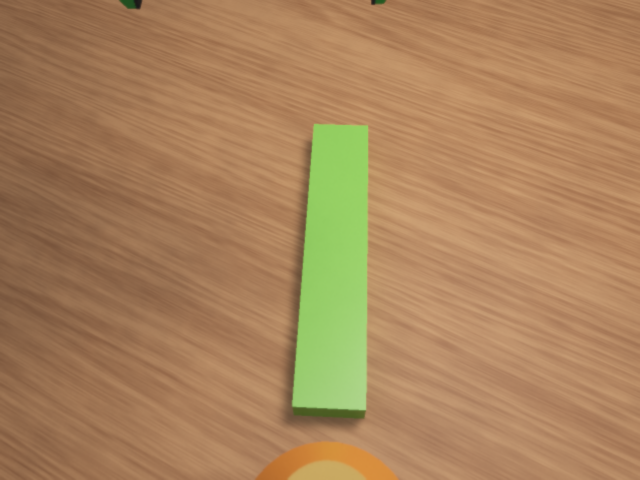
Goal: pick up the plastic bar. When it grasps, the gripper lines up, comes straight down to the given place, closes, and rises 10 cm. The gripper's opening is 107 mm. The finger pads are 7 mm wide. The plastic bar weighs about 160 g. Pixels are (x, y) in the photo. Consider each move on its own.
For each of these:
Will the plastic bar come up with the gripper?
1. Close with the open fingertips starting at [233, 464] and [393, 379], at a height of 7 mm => No.
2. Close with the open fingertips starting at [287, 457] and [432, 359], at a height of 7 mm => No.
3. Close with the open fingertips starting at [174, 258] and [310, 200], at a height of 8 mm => No.
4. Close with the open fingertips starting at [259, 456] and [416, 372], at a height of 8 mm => No.
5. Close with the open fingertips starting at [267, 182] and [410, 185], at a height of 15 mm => Yes.
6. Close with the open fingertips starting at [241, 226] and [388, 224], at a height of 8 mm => Yes.
